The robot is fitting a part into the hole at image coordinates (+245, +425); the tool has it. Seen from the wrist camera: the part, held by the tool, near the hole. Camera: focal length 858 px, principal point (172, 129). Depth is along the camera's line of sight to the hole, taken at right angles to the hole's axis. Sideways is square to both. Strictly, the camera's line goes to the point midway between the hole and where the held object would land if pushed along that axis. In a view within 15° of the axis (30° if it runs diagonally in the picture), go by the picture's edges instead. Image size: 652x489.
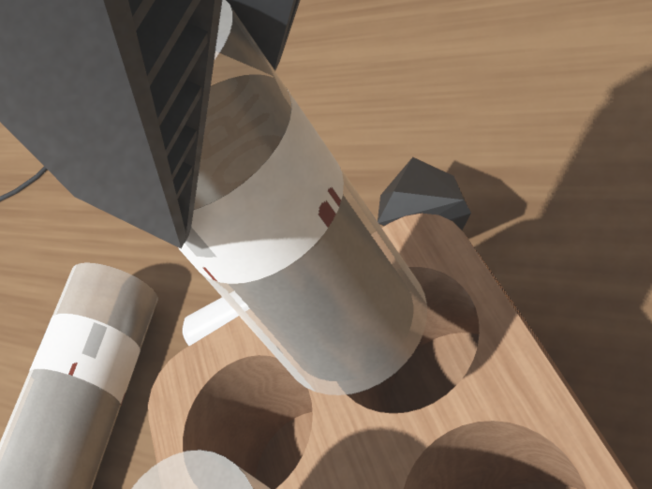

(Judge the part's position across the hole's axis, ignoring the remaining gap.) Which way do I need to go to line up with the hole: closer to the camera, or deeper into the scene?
Deeper into the scene.
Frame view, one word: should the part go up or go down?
down
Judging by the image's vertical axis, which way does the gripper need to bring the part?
Down
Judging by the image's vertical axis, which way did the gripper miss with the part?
Up
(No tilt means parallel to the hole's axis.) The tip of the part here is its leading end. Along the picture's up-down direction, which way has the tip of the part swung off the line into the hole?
Downward
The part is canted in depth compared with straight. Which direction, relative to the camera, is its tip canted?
Toward the camera
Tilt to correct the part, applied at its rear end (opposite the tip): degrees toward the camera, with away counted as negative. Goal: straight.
4.4°
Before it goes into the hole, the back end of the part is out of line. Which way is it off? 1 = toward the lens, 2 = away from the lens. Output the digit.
2
